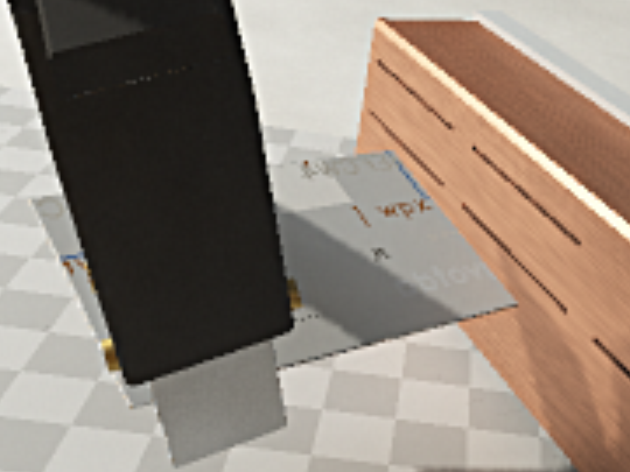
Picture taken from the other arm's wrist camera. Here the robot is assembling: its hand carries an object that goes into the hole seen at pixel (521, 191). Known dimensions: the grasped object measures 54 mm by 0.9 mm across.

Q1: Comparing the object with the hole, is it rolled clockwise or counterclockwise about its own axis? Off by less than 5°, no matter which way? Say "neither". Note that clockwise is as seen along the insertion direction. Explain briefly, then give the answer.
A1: Across its tip, its midline runs from (395,154) to (514,300)
Matched to the hole, that would run from (388,179) to (522,273)
So it's rolled about 16° clockwise
So: clockwise

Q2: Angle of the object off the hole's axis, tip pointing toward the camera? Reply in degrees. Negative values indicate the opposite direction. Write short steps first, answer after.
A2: If it were straight, the object would be seen about 64° from end-on
It's seen about 53° from end-on
Its tail end leans 64 - 53 = 11° toward the camera, so its tip points away from the camera
So: -11

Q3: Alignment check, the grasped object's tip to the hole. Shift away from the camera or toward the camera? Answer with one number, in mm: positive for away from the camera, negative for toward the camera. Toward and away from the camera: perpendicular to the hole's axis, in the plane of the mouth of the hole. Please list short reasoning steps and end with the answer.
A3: Tip at (451,223), hole at (521,191)
Gap along the axis ≈ 17.4 mm
Pushed straight in, it lands at (517,218)
Its miss has a component of 6.4 px away from the camera
Scale that way ≈ 2.08 px/mm
Offset = 6.4 / 2.08 = 3.1 mm
So: -3.1

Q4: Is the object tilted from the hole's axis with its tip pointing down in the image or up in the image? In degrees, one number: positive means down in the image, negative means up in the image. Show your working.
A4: Tip at (451,223)
50 mm back along its center line: (255,261)
If it were straight, that would be at (235,240)
The difference has a component of 21.7 px down in the image
At about 4.98 px/mm, that's 21.7 / 4.98 = 4.4 mm
Its tail end leans asin(4.4 / 50) = 5° that way, so its tip points up in the image
So: -5
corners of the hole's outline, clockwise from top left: (473,145), (578,239), (577,245), (473,150)
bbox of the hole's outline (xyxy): [473, 145, 578, 245]
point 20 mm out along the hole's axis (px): (445,196)
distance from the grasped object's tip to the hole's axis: 6.9 mm
